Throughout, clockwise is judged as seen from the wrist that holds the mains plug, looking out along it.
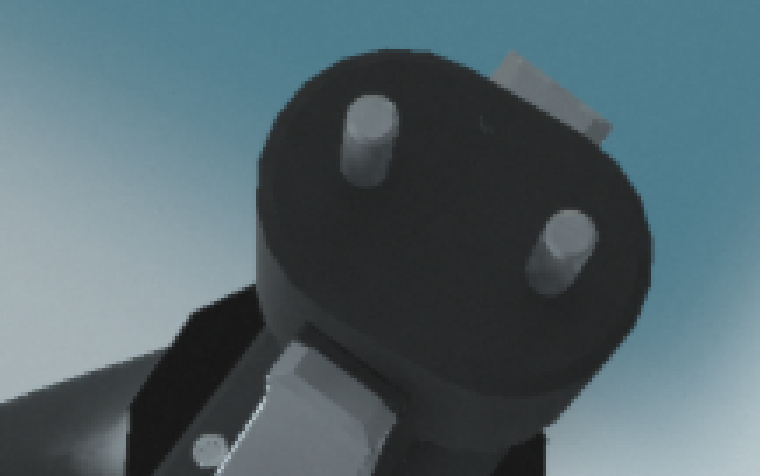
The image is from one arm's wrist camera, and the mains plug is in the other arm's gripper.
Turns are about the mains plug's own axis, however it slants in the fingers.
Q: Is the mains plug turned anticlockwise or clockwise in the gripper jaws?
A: Clockwise

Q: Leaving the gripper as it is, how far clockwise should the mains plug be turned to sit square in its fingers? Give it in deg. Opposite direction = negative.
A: -6
